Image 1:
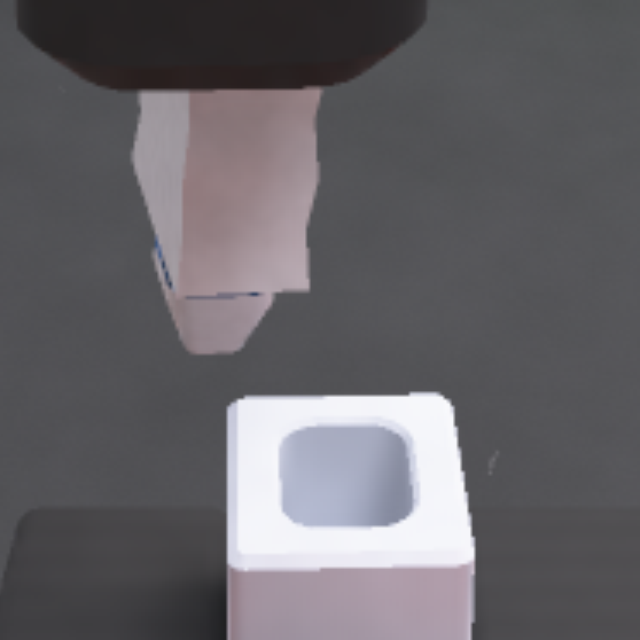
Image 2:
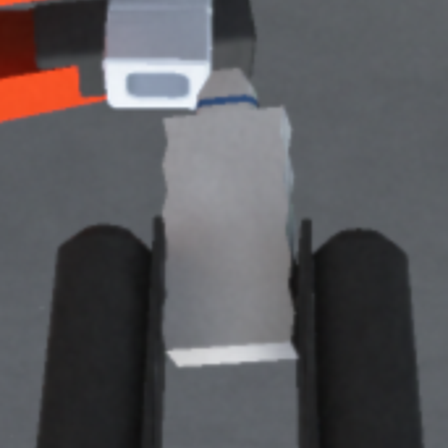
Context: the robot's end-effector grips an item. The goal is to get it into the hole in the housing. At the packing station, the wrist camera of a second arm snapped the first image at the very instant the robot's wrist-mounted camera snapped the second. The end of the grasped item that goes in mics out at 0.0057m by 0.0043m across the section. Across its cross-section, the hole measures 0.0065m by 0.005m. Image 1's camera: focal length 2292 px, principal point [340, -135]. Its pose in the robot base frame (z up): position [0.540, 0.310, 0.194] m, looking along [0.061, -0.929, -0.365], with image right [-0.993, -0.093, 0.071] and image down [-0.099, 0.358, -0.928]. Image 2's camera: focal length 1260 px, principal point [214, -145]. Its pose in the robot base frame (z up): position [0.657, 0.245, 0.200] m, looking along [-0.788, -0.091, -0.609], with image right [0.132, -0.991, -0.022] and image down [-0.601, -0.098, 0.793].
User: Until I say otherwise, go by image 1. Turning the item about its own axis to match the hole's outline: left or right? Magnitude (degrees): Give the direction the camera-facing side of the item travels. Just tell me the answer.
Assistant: 11 degrees left

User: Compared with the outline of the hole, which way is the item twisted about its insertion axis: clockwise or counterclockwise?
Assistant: It's twisted counterclockwise.

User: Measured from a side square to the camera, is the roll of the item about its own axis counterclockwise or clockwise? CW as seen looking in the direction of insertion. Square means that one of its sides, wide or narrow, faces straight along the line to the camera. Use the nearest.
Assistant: counterclockwise

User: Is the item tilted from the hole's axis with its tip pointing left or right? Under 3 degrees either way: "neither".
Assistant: left

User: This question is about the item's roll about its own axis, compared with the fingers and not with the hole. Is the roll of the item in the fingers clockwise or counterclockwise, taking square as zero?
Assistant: counterclockwise

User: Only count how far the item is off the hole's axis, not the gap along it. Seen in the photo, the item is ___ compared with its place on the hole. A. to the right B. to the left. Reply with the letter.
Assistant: B

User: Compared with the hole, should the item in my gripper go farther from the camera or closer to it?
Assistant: It should go closer to the camera.

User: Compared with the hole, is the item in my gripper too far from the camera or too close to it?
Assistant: It's too far from the camera.
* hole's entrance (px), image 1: [345, 469]
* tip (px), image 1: [208, 332]
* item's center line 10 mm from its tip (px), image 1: [223, 109]
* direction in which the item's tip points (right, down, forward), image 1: [-0.08, 0.94, 0.33]
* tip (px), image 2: [226, 75]
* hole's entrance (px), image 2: [157, 86]
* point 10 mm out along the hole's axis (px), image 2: [152, 178]
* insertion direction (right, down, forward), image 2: [0.02, -0.75, 0.66]
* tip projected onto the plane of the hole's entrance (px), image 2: [227, 59]
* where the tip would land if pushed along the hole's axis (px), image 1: [209, 368]

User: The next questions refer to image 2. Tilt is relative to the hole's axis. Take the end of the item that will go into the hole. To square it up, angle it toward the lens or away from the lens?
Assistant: Away from the lens
